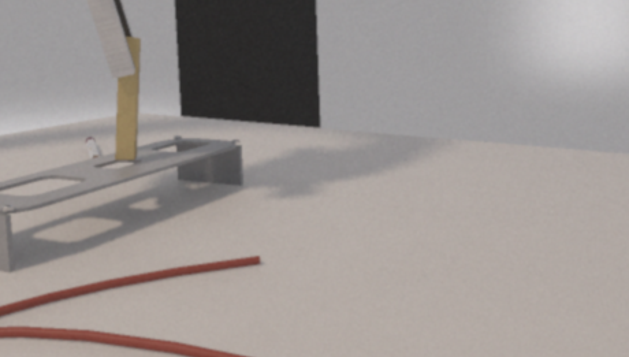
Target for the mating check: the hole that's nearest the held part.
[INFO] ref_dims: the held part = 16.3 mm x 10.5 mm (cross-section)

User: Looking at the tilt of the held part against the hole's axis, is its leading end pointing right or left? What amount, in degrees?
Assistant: 5° left
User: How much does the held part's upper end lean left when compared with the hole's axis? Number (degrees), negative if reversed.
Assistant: -5
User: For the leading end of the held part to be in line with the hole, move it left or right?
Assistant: Left
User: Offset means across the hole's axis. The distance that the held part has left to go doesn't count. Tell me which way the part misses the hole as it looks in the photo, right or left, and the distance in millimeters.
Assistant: Right, 4.7 millimeters
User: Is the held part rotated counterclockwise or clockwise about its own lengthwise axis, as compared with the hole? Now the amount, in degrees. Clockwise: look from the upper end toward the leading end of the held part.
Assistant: 37° counterclockwise
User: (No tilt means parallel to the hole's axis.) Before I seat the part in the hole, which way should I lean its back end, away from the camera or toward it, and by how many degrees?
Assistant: Toward the camera, by 5 degrees.
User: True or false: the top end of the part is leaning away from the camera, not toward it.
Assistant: True
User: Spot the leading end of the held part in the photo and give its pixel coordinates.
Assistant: [126, 158]
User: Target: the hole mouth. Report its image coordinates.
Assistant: [117, 163]
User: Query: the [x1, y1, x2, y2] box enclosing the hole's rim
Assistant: [89, 158, 145, 169]
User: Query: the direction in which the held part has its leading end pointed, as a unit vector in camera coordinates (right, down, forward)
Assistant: [-0.04, 1.00, 0.02]
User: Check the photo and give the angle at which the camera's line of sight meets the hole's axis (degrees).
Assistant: 79
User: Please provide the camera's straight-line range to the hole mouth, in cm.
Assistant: 47.4 cm
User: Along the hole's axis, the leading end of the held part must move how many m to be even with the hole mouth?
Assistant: 0.0026 m
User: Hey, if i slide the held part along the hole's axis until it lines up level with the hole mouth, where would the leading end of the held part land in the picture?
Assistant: [126, 163]
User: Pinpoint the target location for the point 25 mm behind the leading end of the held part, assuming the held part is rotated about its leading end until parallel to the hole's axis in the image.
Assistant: [123, 114]
